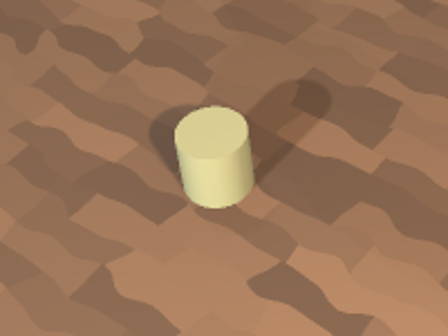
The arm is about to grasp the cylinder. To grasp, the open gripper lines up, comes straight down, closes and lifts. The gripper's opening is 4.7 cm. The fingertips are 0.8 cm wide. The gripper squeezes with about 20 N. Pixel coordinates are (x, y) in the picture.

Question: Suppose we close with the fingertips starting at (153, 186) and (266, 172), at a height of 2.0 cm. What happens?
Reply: A finger catches its edge, and pushes it aside.
